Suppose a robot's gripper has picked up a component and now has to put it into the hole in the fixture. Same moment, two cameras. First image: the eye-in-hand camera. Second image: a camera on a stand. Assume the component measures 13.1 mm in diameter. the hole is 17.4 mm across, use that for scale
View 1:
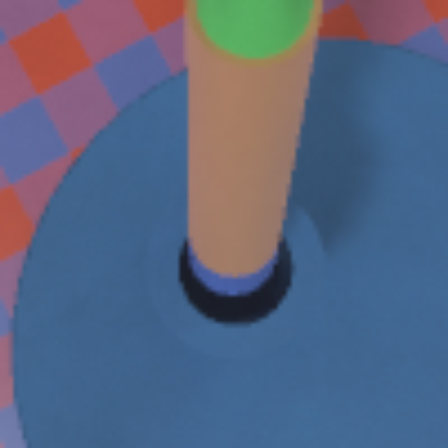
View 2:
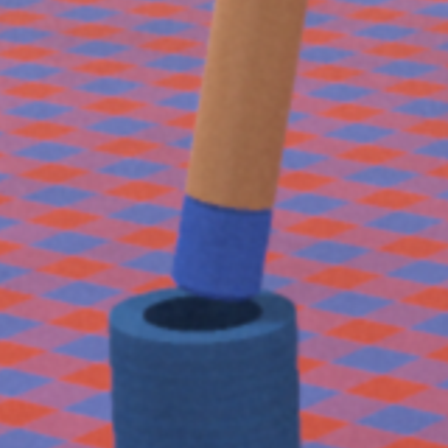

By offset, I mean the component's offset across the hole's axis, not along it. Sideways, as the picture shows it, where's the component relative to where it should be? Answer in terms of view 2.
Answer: Too far right
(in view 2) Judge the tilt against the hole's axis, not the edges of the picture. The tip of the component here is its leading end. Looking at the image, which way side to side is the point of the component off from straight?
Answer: Left
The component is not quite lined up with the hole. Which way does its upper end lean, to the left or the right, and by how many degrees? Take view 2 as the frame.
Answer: To the right, 11°
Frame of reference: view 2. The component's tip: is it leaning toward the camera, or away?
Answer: toward
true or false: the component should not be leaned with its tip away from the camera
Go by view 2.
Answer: false
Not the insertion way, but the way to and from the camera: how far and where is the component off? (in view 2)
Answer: 1.3 mm too far from the camera
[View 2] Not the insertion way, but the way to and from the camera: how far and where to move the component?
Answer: 1.3 mm closer to the camera
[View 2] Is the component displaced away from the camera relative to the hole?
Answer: Yes
